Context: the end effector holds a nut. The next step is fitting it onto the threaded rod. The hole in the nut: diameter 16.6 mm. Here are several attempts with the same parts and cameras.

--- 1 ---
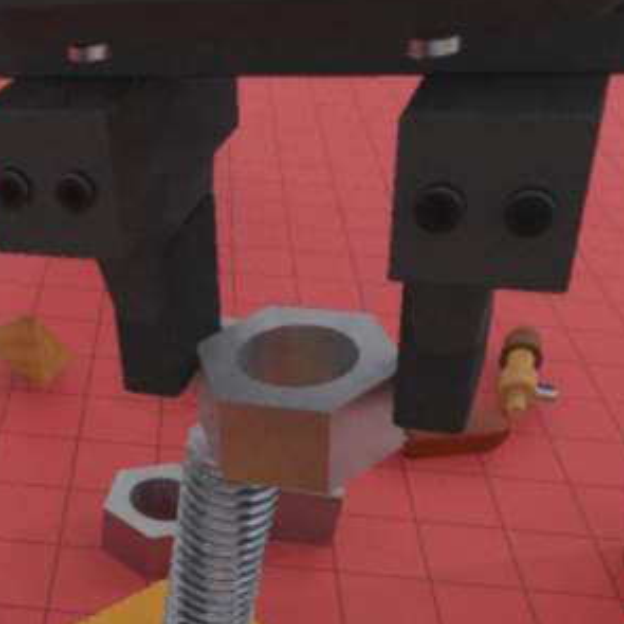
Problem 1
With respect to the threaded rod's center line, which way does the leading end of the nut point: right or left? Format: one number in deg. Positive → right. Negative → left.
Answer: +10
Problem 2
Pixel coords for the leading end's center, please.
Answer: [297, 435]
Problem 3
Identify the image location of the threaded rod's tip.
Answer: [237, 439]

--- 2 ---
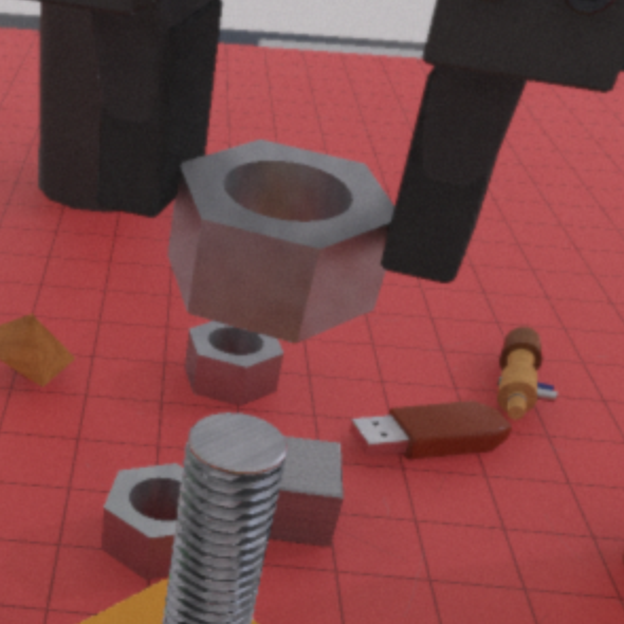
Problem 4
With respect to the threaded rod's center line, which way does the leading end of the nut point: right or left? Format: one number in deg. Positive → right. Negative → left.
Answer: -2
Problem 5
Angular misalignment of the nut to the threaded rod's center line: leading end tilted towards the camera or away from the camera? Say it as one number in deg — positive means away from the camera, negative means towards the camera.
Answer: +4
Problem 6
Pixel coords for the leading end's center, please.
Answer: [267, 283]
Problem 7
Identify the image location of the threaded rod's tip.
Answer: [237, 439]

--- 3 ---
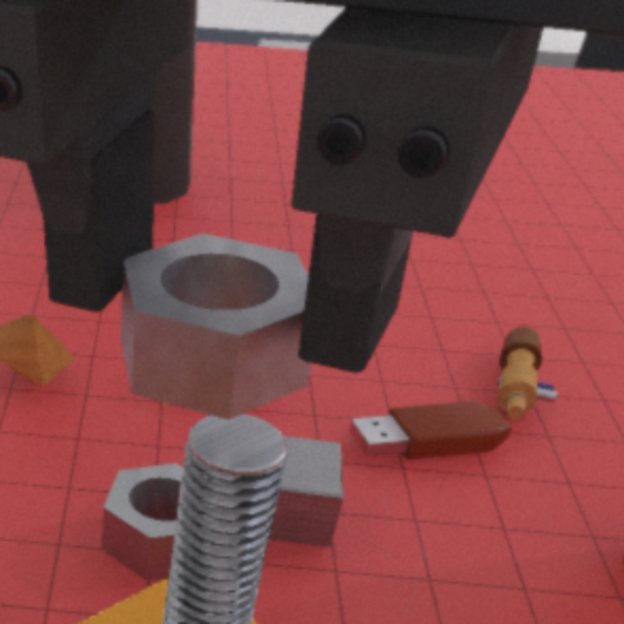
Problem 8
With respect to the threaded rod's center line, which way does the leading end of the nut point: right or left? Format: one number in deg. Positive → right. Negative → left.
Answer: +2
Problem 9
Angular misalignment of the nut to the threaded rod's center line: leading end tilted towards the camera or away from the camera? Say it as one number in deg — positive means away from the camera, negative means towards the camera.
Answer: +2
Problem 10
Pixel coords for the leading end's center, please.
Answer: [210, 363]
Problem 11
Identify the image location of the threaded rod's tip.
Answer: [237, 439]

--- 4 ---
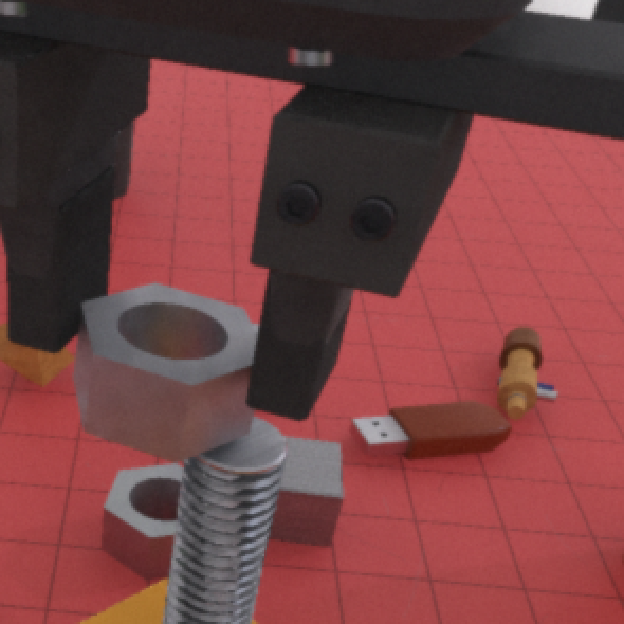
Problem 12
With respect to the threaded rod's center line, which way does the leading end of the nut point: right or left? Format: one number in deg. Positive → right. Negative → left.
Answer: -4
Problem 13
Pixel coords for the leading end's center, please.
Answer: [158, 406]
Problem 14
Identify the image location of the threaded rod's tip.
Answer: [237, 439]

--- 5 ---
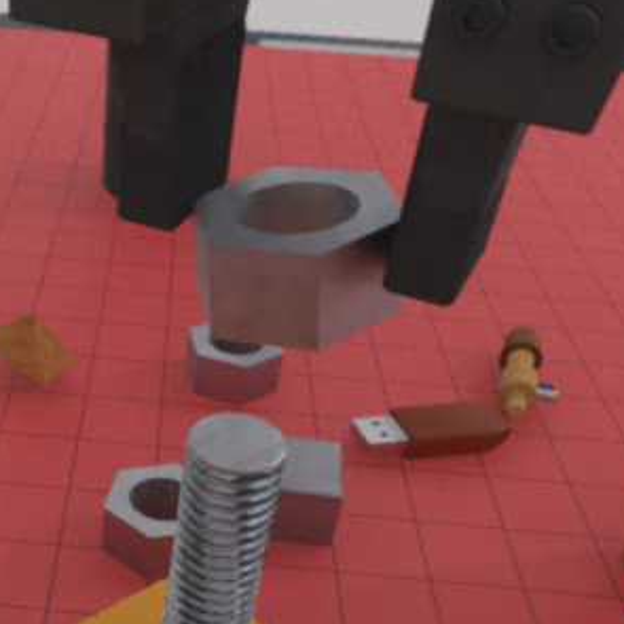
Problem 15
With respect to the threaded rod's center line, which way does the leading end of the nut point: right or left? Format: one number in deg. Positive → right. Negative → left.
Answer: +10
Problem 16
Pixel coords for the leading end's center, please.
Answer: [295, 300]
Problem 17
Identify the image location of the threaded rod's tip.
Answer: [237, 439]

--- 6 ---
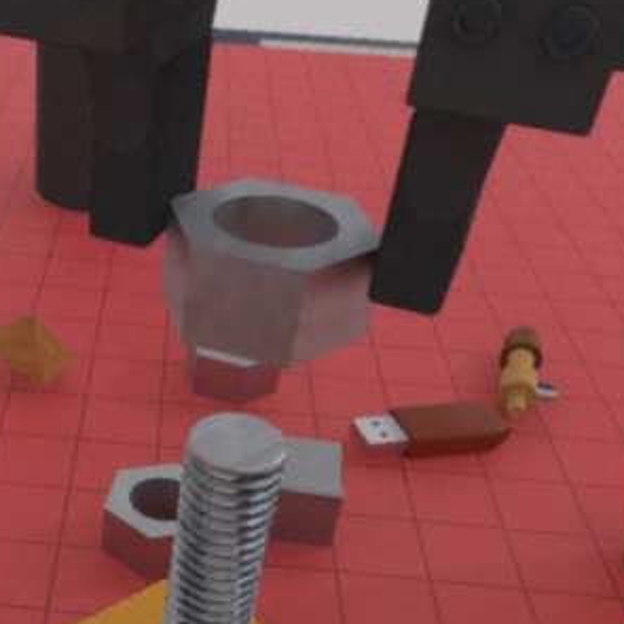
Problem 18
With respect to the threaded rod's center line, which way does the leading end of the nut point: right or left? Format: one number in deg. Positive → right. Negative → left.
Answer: 0
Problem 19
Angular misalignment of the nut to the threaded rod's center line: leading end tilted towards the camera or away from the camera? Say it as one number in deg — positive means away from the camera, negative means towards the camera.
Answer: 0
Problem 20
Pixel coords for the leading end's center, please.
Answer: [259, 314]
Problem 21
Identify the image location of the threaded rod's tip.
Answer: [237, 439]

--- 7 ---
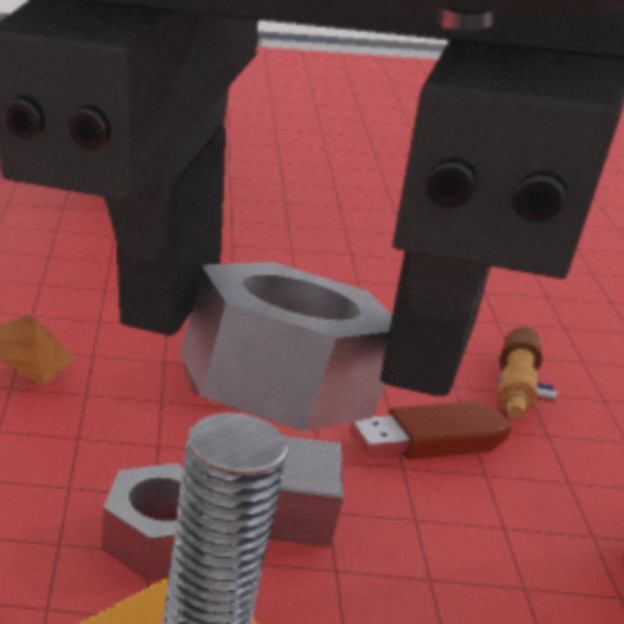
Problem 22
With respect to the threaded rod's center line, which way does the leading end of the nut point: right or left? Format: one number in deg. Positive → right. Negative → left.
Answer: -6
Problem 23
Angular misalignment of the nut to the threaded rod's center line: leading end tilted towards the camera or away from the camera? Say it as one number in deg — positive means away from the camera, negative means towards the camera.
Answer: -10
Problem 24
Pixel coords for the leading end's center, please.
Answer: [273, 386]
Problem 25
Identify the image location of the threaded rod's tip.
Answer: [237, 439]

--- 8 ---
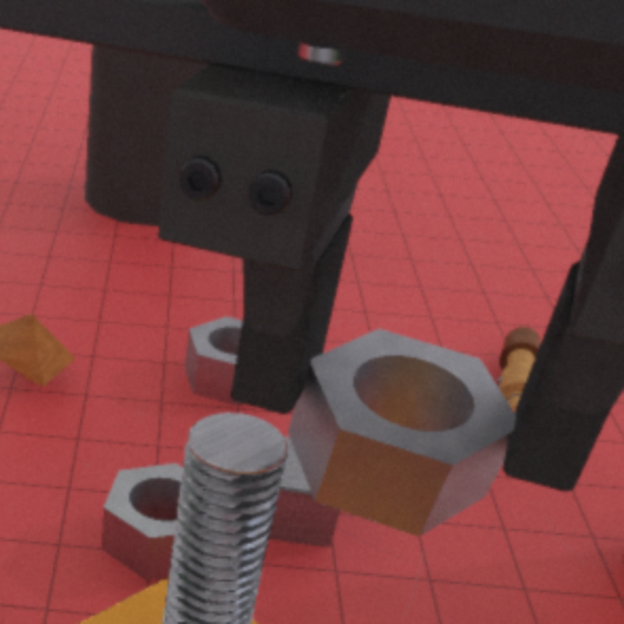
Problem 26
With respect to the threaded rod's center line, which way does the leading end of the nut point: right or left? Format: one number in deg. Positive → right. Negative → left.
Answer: -4
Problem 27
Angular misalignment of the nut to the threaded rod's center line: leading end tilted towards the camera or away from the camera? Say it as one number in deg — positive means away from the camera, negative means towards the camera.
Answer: +5
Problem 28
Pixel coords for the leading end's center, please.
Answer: [383, 465]
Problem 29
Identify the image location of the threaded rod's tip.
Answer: [237, 439]
